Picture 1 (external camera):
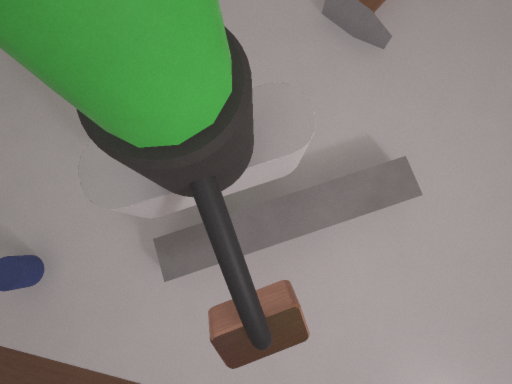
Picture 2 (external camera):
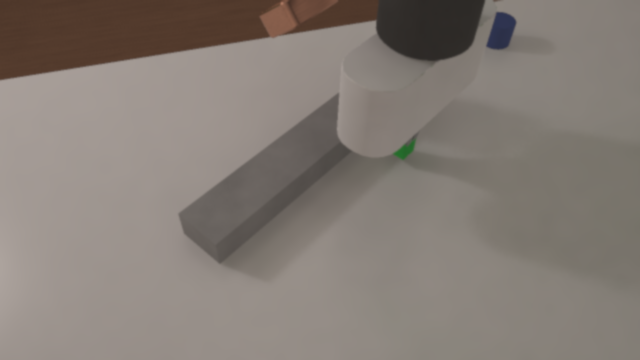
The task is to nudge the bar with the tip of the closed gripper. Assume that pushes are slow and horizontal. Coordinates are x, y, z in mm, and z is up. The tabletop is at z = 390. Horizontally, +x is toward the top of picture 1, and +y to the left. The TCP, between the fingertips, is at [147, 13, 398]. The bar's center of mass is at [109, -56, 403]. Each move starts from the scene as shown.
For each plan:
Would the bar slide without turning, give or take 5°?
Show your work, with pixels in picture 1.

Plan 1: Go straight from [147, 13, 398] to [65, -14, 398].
Center of mass: [288, 217]
Path: [221, 182] to [246, 261]
Looking along the push, its line passes 54 mm right of the center of mass.
Pushing on the right turns it counterclockwise.
Answer: No.

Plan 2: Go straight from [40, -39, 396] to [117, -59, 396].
Center of mass: [288, 217]
Path: [271, 287] to [290, 211]
Looking along the push, its line passes 1 mm right of the center of mass.
That leaves almost no lever to turn it.
Answer: Yes.

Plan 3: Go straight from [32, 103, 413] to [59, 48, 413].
Center of mass: [288, 217]
Path: [122, 299] to [181, 269]
The line of the push goes through the center of mass.
That leaves almost no lever to turn it.
Answer: Yes.

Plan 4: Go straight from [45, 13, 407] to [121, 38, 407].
Center of mass: [288, 217]
Path: [218, 283] to [195, 206]
Looking along the push, its line passes 86 mm left of the center of mass.
Pushing on the left turns it clockwise.
Answer: No.

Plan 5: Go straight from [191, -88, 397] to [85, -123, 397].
Center of mass: [288, 217]
Path: [315, 143] to [352, 241]
Looking along the push, its line passes 56 mm left of the center of mass.
Pushing on the left turns it clockwise.
Answer: No.

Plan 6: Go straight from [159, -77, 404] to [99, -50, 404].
Center of mass: [288, 217]
Path: [307, 170] to [281, 227]
Looking along the push, its line passes 2 mm right of the center of mass.
That leaves almost no lever to turn it.
Answer: Yes.
